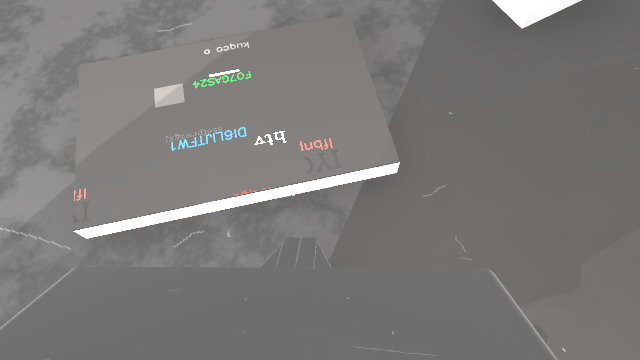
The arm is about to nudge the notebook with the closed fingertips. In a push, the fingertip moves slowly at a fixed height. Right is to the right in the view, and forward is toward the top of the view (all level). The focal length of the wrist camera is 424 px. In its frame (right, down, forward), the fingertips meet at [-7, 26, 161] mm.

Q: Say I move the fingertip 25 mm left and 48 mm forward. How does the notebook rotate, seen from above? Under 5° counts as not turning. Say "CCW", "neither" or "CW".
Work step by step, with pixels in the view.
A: The push goes from [300, 249] to [245, 142].
In the view, it goes mostly up.
The center of mass is at [230, 116].
The push's line passes through the center of mass.
Pushing up, through the center of mass, slides it with almost no turn.
Answer: neither

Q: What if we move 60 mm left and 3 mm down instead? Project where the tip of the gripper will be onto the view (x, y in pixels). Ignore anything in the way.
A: [147, 253]

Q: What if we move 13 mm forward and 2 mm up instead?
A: [300, 216]

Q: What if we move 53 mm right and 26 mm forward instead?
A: [432, 184]
